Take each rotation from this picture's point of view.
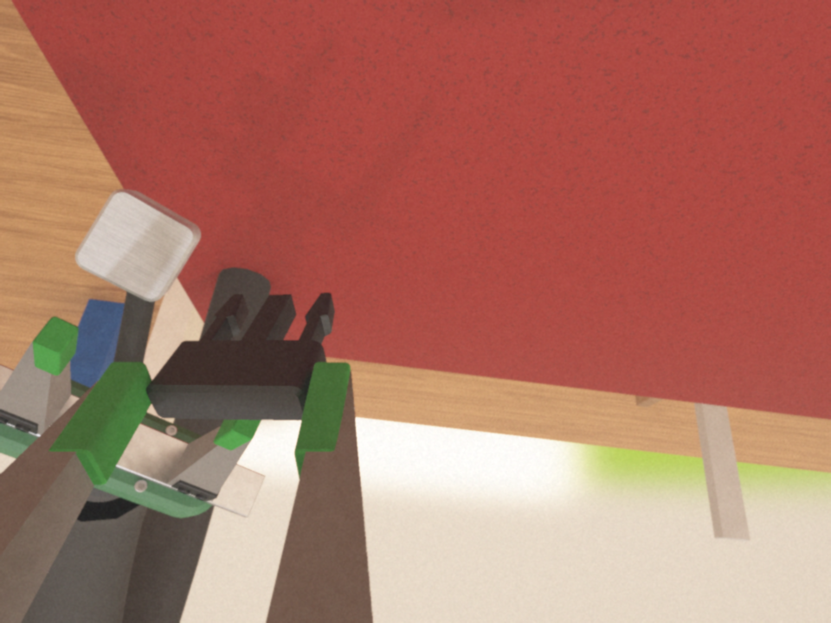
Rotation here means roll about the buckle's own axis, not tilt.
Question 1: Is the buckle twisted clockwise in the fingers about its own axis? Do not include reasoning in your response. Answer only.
no

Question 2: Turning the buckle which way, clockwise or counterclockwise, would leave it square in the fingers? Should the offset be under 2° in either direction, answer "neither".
clockwise
